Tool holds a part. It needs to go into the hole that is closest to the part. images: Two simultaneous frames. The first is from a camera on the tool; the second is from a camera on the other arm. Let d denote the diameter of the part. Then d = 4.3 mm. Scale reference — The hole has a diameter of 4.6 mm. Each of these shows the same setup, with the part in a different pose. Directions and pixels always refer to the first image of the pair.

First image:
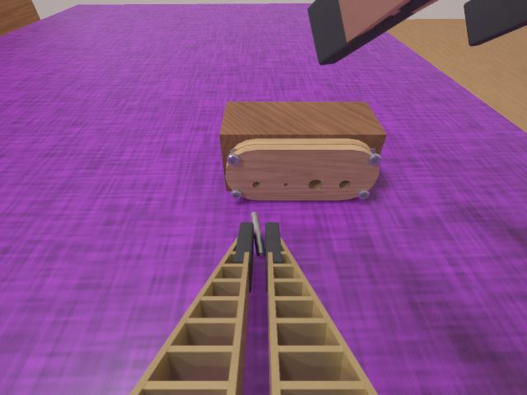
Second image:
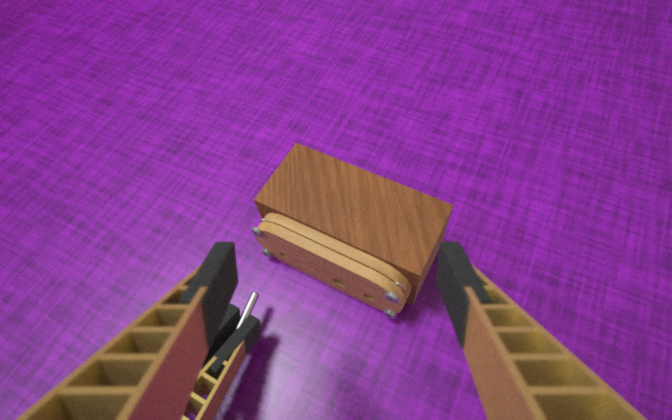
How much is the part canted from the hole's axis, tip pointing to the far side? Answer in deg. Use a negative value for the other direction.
0
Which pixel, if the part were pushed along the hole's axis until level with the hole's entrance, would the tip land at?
(254, 182)

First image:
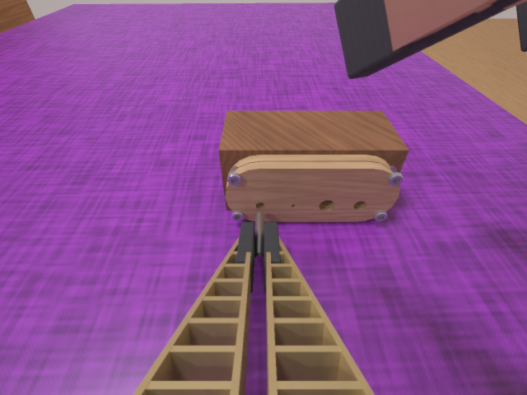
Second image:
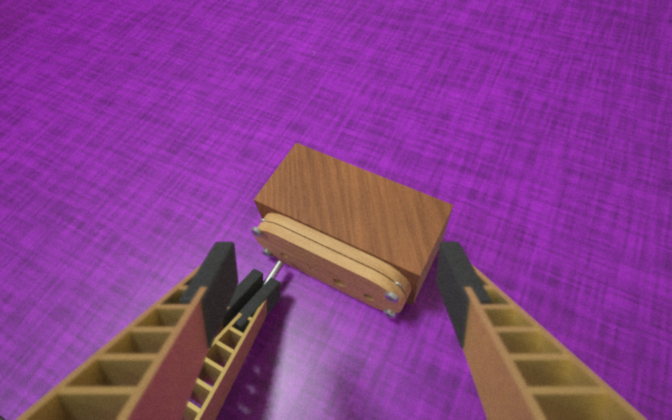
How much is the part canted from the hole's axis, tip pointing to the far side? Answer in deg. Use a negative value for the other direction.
0
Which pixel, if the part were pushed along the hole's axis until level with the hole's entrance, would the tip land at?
(259, 209)
